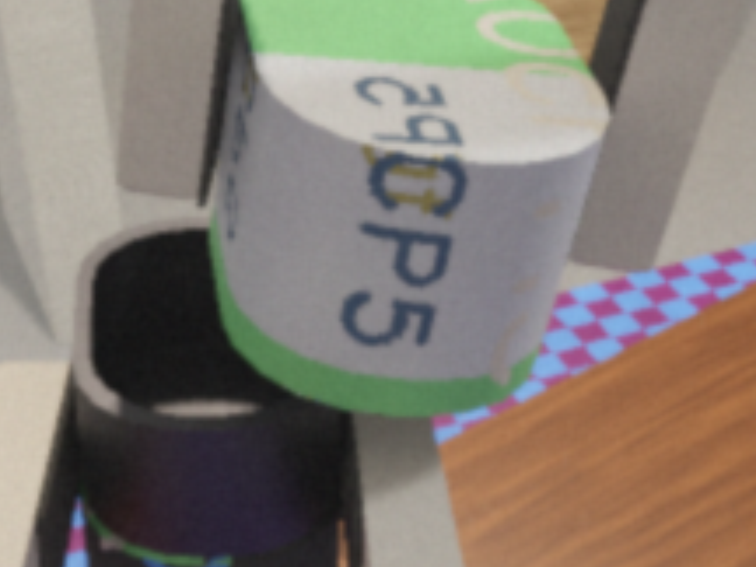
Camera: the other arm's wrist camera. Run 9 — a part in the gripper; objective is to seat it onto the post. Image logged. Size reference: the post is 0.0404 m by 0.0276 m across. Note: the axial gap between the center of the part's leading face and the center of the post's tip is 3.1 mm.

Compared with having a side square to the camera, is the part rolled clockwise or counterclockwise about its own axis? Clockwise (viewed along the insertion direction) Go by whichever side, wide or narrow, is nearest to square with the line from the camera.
counterclockwise

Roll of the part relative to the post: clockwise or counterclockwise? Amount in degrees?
2 deg counterclockwise

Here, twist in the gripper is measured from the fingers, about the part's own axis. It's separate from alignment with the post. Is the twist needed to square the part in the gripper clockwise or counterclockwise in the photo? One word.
clockwise

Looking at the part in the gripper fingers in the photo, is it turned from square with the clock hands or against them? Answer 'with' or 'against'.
against

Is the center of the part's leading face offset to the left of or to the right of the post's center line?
right

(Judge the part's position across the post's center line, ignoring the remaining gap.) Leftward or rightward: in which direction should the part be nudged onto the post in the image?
Leftward

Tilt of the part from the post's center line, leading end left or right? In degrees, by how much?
8 deg left

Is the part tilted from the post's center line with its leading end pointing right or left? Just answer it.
left
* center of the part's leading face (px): (366, 285)
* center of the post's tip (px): (205, 312)
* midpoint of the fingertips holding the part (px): (382, 205)
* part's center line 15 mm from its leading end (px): (393, 156)
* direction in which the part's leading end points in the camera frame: [-0.12, 0.78, 0.61]
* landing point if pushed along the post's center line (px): (365, 310)
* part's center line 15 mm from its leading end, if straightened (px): (373, 155)
